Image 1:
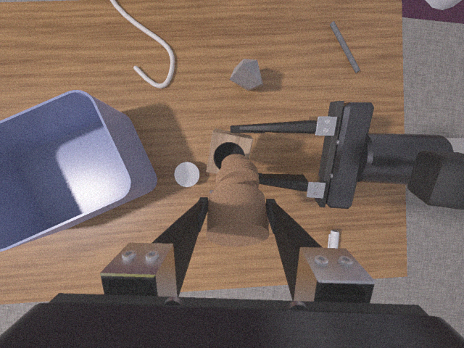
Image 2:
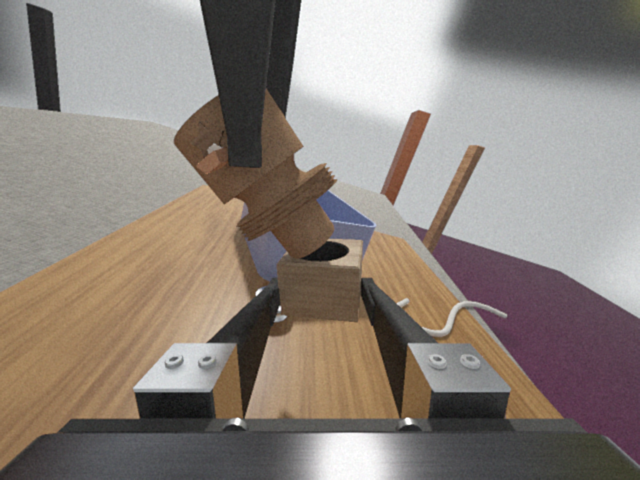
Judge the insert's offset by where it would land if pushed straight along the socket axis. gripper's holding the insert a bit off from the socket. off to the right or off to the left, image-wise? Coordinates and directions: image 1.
to the right

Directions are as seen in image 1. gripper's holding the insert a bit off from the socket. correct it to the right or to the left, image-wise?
to the left

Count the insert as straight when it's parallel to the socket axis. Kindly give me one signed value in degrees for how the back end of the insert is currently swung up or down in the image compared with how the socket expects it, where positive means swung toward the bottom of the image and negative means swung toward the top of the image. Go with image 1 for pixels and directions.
+33°

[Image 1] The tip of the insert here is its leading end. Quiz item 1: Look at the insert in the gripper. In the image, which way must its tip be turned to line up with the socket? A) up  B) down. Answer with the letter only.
B

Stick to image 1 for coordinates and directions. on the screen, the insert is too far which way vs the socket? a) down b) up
a

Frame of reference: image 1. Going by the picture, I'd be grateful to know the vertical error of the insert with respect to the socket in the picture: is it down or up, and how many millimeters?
Down, 4.1 mm
